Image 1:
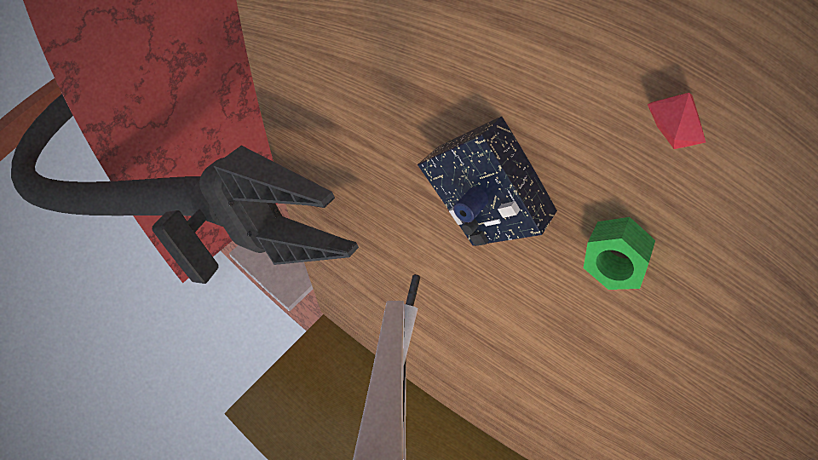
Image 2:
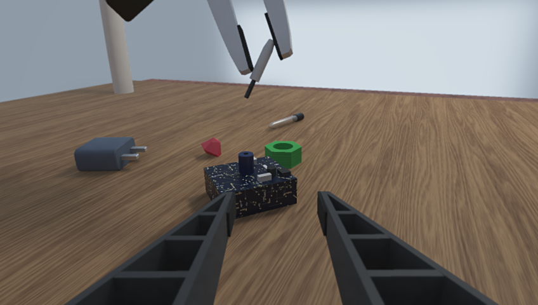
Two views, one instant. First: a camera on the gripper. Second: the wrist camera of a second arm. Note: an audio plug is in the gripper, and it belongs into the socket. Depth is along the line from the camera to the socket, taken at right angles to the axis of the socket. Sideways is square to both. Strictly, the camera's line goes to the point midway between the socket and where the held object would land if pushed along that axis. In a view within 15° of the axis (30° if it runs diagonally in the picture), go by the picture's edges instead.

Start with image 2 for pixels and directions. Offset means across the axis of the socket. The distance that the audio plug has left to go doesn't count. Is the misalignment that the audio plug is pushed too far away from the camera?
Yes
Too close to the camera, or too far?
Too far.
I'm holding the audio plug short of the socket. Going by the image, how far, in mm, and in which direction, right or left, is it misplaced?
2 mm, right
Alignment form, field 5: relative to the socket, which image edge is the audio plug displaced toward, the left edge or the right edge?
Right edge
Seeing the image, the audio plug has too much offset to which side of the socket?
The right
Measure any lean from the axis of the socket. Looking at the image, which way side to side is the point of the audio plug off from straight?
Left
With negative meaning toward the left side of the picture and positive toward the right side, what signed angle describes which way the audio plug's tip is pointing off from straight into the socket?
-27°
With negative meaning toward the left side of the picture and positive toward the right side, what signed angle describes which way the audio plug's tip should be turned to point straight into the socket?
+27°
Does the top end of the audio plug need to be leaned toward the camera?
Yes
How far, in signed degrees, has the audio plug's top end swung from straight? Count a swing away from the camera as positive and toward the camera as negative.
+12°
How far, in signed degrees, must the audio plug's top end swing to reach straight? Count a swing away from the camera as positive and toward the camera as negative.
-12°
